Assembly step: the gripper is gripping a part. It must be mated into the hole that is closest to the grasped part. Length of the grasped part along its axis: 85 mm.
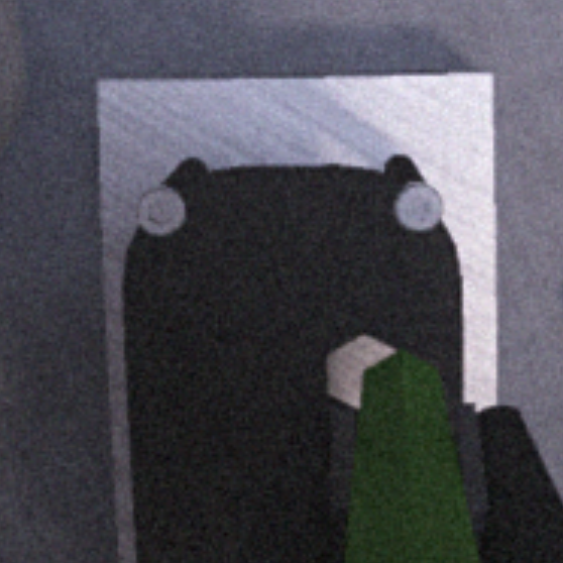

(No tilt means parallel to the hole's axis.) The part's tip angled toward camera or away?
away

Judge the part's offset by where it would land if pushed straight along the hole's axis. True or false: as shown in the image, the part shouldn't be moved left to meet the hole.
False

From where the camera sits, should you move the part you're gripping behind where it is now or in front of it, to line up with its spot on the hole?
In front

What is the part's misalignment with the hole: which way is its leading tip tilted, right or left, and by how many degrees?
Right, 2 degrees

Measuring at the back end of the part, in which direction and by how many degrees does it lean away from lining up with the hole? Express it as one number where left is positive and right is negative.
+2°

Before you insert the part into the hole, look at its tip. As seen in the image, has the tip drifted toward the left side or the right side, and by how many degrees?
The right side, 2 degrees
